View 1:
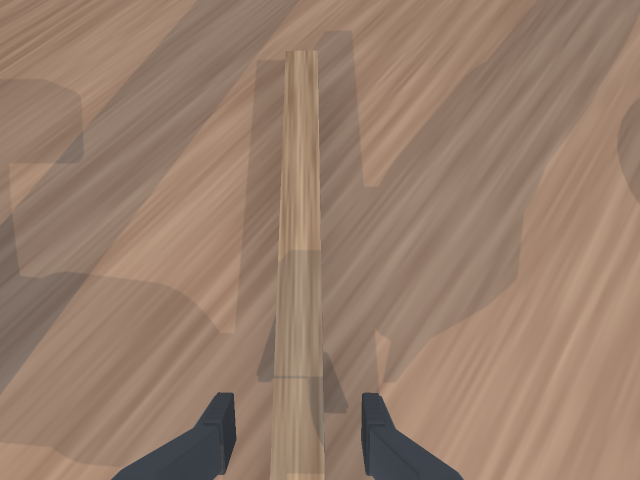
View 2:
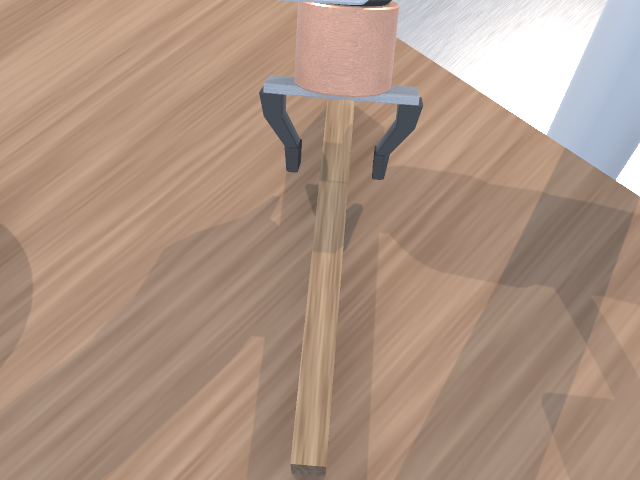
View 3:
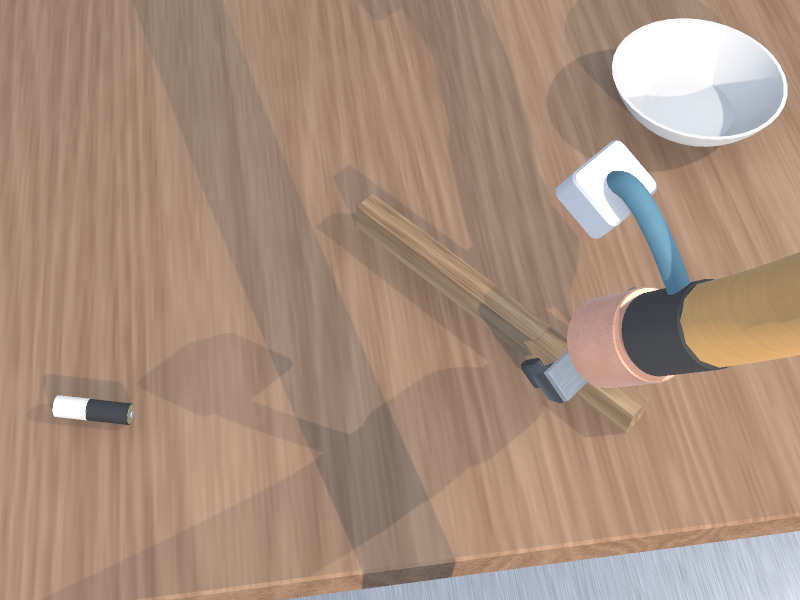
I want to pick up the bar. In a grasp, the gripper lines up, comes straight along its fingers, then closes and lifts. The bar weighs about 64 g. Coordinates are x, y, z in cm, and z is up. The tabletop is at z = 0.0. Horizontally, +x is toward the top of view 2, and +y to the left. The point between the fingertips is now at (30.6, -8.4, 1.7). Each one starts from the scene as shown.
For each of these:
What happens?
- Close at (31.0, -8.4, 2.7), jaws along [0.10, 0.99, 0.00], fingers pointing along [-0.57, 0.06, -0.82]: It's held firmly, and lifts cleanly.
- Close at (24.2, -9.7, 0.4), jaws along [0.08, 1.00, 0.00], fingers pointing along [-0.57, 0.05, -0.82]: A finger hits the bar on the way in.
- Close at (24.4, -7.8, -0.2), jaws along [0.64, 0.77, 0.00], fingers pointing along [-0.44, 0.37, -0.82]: A finger hits the bar on the way in.
